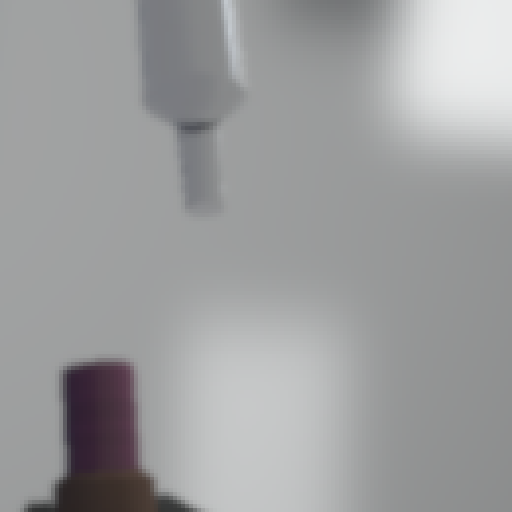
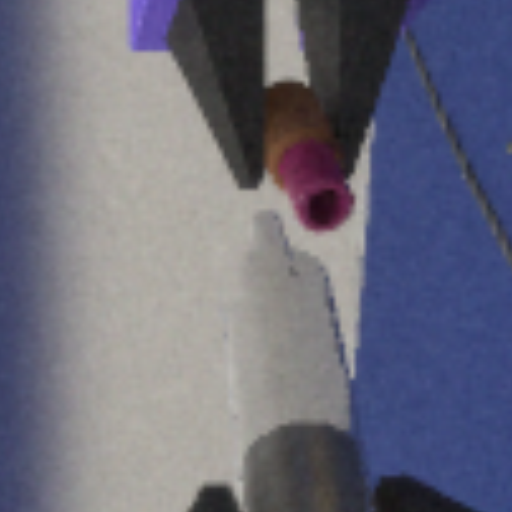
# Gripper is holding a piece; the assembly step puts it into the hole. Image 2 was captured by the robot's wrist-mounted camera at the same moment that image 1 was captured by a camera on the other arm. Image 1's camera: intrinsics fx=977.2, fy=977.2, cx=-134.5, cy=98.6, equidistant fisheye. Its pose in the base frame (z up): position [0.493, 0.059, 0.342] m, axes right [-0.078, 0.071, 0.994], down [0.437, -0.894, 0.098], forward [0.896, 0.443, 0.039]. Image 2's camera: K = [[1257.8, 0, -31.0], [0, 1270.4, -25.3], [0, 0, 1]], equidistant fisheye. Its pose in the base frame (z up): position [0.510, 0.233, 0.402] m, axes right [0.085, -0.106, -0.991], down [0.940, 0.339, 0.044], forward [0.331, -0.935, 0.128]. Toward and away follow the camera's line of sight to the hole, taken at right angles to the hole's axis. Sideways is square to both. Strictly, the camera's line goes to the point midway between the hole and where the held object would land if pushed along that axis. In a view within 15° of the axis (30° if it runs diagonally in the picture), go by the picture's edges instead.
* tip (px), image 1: (204, 209)
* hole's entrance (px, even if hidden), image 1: (97, 367)
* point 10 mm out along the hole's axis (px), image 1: (91, 284)
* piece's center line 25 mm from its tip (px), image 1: (188, 26)
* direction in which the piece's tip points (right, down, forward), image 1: [-0.08, 0.88, -0.47]
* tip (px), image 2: (264, 223)
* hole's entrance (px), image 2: (325, 207)
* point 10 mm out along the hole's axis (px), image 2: (341, 244)
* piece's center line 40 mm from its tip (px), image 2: (297, 442)
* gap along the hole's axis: 16 mm
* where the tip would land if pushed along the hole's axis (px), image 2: (243, 161)
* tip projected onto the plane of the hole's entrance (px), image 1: (220, 348)
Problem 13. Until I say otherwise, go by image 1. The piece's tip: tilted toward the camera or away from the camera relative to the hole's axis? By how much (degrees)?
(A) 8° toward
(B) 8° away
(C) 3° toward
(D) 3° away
C
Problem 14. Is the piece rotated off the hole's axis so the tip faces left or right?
left
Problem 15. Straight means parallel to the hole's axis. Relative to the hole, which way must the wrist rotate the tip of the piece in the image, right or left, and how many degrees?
Right, 4 degrees
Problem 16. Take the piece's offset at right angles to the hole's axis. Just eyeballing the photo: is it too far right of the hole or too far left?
It's too far right.
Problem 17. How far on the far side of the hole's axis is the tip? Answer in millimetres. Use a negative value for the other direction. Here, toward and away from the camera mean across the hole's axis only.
-3
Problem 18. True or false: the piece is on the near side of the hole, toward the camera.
True
